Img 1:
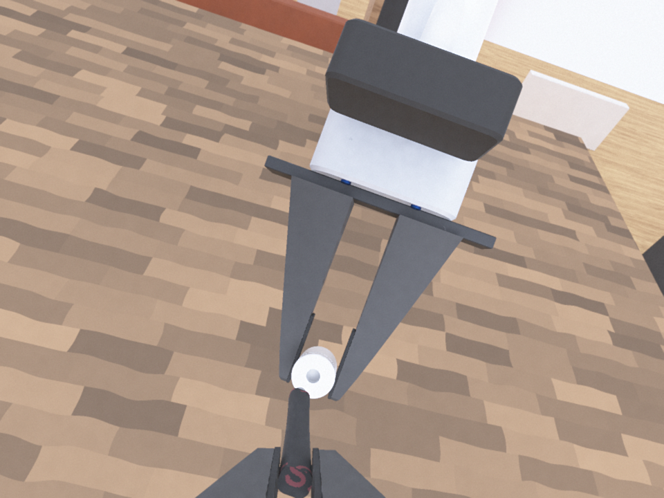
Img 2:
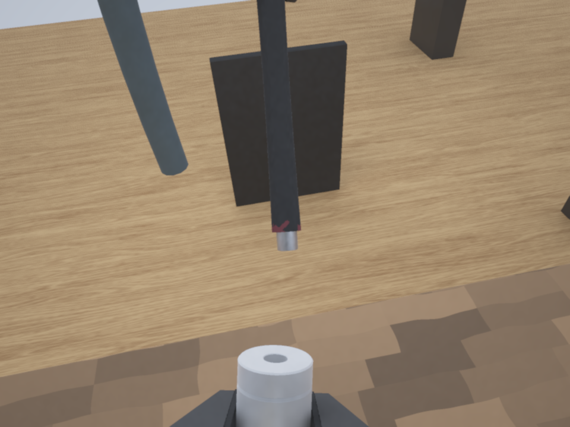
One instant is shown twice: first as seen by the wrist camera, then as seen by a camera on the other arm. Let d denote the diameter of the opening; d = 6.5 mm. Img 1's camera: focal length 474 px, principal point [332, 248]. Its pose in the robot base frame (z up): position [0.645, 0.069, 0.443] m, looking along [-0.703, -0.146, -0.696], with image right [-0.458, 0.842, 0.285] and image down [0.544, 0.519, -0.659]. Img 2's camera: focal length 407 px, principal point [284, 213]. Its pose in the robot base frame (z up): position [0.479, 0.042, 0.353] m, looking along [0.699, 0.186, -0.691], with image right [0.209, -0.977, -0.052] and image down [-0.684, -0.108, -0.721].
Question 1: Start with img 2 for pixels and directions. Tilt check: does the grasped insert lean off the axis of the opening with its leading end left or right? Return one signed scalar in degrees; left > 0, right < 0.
-6
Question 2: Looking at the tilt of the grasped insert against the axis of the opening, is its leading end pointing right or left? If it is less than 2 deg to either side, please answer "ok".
right
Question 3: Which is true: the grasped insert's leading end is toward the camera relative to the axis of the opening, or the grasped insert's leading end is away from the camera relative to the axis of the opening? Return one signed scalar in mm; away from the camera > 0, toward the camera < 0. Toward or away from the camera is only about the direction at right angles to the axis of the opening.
+3
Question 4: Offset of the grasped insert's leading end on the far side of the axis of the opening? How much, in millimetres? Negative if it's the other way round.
+3
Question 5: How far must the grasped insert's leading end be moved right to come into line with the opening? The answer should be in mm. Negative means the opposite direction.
-2
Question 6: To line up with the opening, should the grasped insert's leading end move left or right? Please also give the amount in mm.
left, 2 mm
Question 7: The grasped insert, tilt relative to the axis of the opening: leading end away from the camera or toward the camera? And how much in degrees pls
0 deg
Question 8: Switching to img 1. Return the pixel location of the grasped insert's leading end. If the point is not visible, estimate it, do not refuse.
[299, 394]
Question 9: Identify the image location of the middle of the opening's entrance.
[313, 376]
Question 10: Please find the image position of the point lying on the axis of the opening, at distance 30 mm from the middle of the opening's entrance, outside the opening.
[307, 390]
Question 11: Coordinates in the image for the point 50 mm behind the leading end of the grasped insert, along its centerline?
[297, 438]
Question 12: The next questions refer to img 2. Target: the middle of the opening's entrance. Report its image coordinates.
[275, 357]
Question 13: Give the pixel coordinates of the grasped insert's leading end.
[287, 249]
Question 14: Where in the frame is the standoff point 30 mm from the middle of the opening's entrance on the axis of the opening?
[279, 246]
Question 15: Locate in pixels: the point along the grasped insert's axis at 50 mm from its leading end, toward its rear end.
[275, 66]
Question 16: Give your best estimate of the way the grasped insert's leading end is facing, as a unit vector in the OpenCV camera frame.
[0.07, 1.00, 0.02]
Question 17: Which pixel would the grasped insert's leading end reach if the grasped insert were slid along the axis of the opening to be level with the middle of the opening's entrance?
[284, 354]
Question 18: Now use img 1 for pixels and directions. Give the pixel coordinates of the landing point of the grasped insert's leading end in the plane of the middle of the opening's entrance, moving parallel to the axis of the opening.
[306, 380]
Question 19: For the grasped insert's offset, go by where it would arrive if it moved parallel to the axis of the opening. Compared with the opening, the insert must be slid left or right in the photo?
Right
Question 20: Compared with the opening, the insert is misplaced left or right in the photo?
Left
